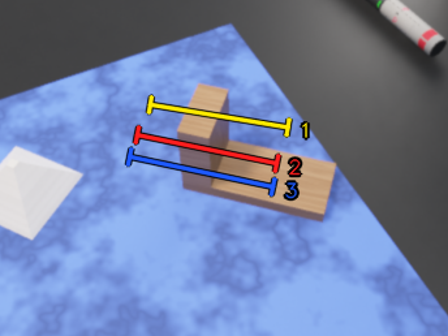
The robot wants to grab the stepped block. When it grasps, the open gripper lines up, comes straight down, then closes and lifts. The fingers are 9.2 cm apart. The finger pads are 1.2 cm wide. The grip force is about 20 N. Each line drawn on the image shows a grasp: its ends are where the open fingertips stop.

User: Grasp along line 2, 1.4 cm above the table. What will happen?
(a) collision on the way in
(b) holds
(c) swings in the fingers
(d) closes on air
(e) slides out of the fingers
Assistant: b
